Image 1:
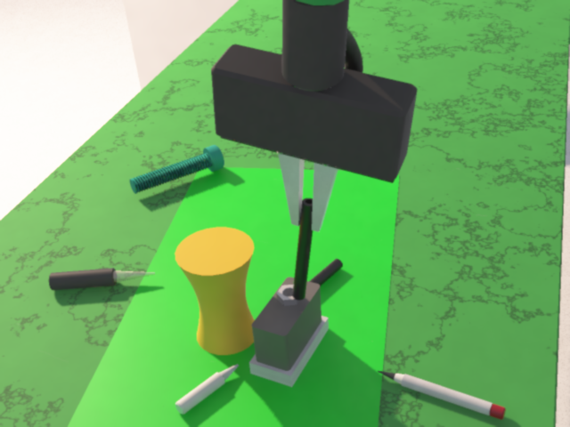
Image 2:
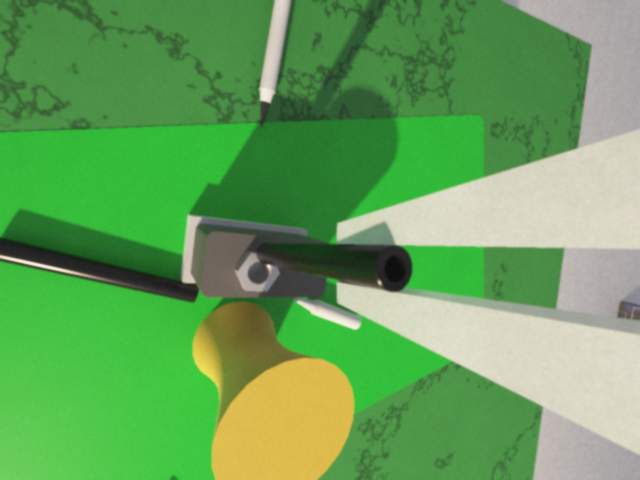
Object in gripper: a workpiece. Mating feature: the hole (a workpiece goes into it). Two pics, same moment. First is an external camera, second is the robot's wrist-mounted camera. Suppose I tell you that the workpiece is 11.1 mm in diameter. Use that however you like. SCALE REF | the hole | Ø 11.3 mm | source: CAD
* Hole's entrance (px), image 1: [289, 292]
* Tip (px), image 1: [298, 295]
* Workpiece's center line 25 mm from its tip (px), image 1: [301, 273]
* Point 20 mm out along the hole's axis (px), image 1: [287, 273]
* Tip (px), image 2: [267, 253]
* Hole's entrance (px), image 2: [259, 272]
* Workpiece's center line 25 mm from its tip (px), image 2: [284, 255]
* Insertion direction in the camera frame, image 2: [-0.48, -0.14, 0.87]
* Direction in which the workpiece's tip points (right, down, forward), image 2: [-0.45, 0.00, 0.89]
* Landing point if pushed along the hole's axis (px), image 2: [266, 252]
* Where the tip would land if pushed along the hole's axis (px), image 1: [298, 296]
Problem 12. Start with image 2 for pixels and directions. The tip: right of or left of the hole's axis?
Right
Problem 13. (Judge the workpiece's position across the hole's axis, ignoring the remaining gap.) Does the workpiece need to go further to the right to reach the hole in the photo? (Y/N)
N
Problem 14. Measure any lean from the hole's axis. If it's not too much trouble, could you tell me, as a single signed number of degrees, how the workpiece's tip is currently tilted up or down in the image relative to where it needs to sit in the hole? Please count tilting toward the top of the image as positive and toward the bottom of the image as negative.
-8°
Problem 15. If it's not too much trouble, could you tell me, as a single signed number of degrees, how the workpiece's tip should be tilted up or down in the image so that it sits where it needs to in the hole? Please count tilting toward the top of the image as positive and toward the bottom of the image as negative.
+8°
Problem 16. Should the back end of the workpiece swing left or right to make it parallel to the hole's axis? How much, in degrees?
1 degree right
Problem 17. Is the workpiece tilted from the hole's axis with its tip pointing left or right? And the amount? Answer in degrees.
1 degree right
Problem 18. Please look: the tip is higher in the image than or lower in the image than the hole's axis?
Higher
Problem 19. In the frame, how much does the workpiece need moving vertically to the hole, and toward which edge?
9.7 mm, toward the bottom edge
